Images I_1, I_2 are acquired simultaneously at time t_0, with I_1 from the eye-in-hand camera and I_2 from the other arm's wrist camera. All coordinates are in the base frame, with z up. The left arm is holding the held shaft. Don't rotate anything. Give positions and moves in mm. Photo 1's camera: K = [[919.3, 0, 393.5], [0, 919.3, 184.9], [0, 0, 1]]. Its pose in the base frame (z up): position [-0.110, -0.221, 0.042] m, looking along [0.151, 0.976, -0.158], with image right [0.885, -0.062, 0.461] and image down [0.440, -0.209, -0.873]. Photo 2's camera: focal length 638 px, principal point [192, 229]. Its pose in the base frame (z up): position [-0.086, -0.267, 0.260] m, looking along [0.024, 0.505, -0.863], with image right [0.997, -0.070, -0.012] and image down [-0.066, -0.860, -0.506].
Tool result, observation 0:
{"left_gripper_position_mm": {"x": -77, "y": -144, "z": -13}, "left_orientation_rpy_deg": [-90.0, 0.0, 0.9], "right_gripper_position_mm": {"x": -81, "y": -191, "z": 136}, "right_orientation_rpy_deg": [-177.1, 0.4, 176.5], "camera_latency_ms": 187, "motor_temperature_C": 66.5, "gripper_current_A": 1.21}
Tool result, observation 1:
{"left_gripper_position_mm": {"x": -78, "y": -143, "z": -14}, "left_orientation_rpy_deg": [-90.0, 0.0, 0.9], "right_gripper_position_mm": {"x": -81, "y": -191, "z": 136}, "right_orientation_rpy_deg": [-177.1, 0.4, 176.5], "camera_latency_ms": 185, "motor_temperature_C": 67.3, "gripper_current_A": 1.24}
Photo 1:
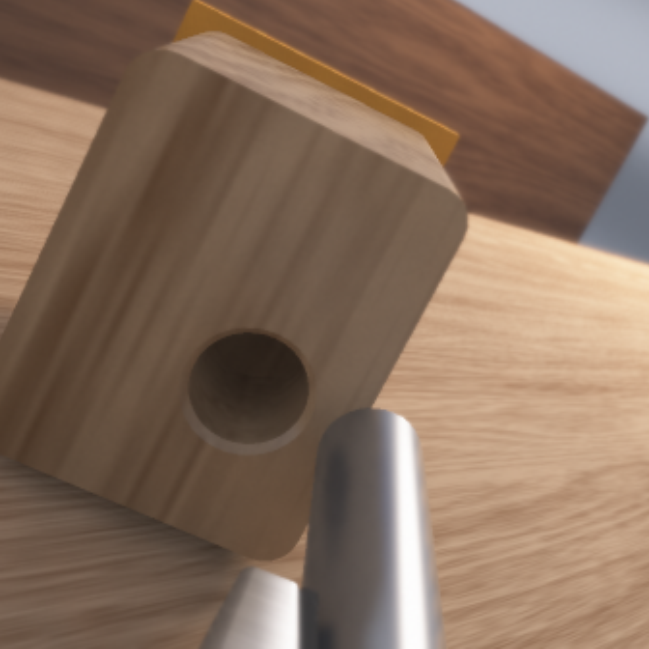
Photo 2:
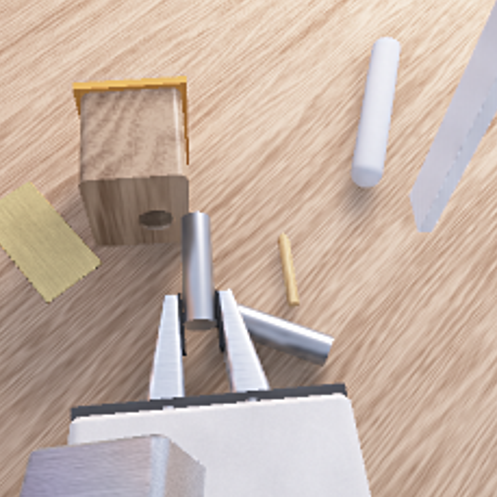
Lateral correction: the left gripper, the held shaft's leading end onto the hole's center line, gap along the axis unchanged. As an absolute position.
{"x": -98, "y": -143, "z": -13}
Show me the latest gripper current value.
1.24 A
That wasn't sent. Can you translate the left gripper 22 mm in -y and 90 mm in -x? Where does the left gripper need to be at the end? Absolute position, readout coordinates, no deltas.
{"x": -168, "y": -165, "z": -14}
